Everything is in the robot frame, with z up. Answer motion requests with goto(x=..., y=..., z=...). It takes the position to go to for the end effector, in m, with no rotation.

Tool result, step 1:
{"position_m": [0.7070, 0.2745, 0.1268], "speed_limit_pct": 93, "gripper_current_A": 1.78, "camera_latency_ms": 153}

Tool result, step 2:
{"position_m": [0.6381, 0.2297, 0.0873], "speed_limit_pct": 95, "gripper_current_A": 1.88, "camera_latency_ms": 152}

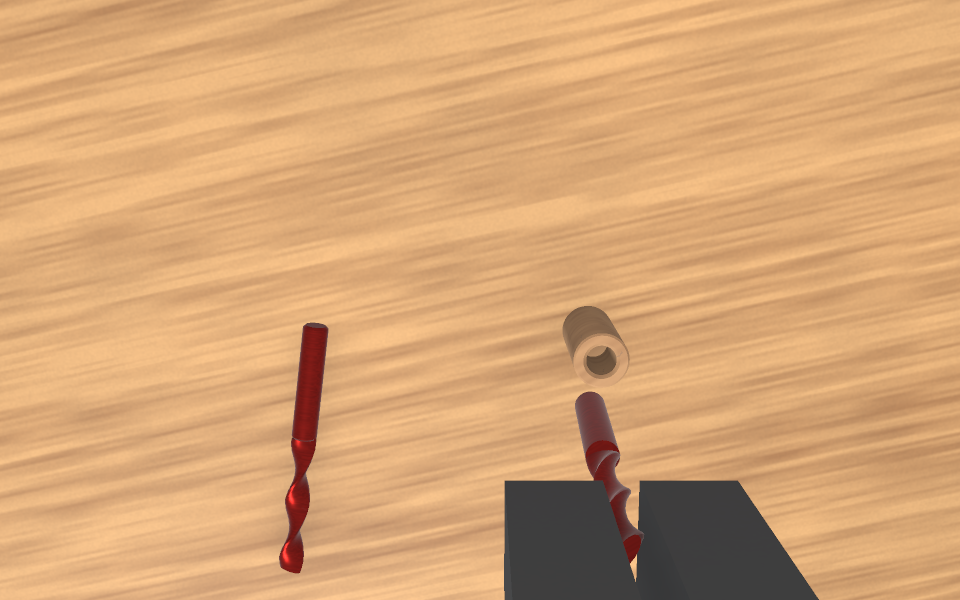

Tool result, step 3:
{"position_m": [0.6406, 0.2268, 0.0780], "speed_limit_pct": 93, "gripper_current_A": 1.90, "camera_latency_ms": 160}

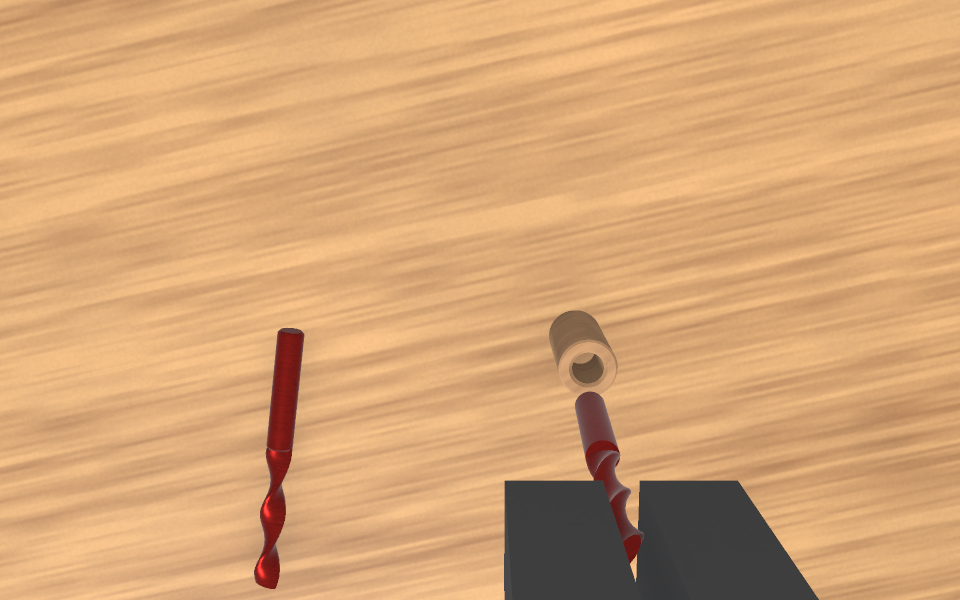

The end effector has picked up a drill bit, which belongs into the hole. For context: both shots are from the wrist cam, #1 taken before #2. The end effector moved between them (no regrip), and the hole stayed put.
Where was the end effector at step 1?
[0.7070, 0.2745, 0.1268]

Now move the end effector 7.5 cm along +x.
goto(x=0.7156, y=0.2268, z=0.0780)
